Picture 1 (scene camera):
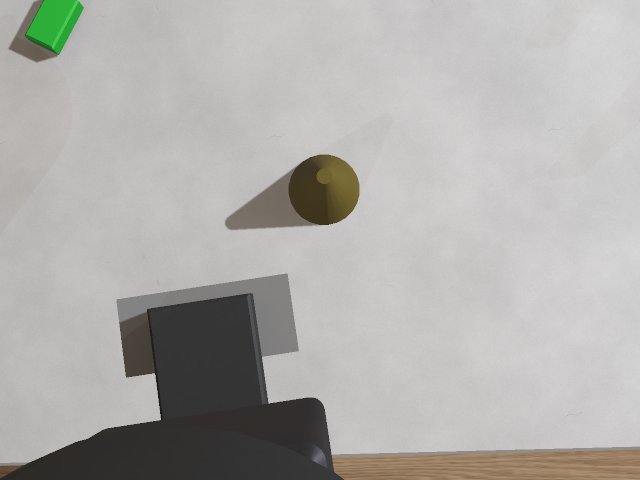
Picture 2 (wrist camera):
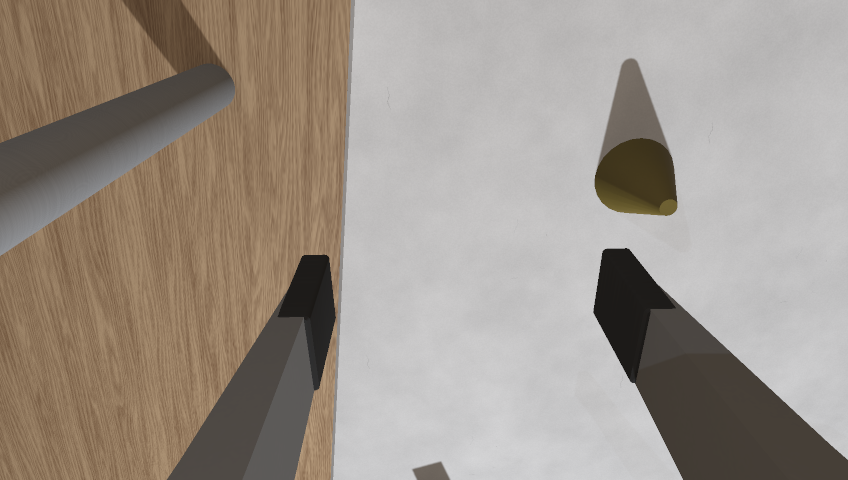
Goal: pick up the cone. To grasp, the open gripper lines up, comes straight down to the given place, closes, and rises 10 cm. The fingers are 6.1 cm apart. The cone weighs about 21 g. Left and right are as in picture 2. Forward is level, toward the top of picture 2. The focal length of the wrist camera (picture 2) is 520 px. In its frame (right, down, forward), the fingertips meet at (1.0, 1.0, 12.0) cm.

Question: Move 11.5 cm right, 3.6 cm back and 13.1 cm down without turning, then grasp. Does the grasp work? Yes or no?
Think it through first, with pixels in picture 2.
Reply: Open fingertips: (611, 206) and (735, 204)
Their height above the table: 2.7 cm
Way in: clear.
The fingers overlap it by 1.5 cm from their tips.
Width at the pads: 1.9 cm
Once gripped, the pads press on it about 20° from head-on.
Weight: about 21 g
Center of mass: (643, 185), 0.4 cm horizontally from the middle of where it's gripped
The pads can hold that.
Answer: Yes

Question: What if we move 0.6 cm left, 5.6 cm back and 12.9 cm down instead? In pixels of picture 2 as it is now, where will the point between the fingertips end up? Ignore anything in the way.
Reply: (426, 245)

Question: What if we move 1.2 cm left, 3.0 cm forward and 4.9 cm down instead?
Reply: (413, 106)

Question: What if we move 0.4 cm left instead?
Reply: (447, 284)

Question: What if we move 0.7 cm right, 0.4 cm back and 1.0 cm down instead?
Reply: (487, 277)

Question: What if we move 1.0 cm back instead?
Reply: (462, 322)

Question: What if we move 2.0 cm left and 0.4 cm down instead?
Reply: (379, 276)

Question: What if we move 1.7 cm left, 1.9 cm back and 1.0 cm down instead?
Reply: (394, 327)

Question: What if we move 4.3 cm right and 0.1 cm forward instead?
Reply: (650, 280)
